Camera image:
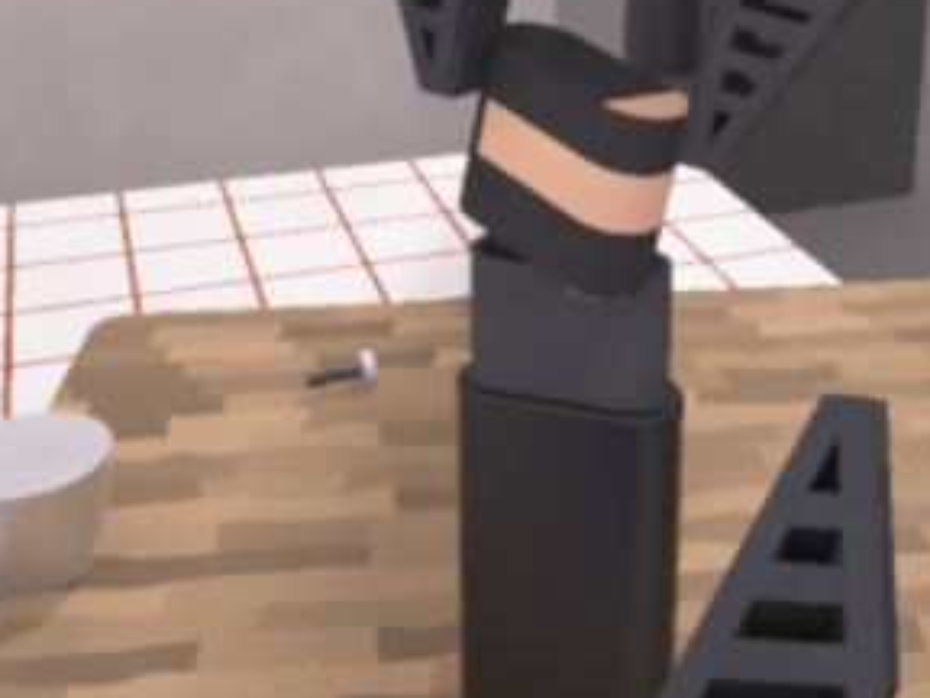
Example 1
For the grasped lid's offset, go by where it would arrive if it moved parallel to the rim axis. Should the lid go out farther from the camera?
Yes

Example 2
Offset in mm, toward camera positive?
3.5 mm

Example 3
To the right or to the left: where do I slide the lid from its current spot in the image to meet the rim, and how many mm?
To the right, 2.8 mm

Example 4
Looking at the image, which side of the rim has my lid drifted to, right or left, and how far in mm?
Left, 2.8 mm

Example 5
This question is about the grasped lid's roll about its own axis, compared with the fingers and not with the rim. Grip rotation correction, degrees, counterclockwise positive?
+28°

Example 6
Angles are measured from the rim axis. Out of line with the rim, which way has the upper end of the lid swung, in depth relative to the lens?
Toward the lens

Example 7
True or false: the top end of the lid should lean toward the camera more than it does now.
False

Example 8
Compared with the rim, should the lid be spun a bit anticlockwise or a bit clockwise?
anticlockwise

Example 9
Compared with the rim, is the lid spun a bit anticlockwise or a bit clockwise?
clockwise

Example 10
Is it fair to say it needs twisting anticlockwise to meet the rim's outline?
Yes

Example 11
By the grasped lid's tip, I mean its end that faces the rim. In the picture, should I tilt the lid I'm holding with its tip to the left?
No

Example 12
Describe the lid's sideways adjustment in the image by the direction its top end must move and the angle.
Left, 11°

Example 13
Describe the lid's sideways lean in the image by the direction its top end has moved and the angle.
Right, 11°
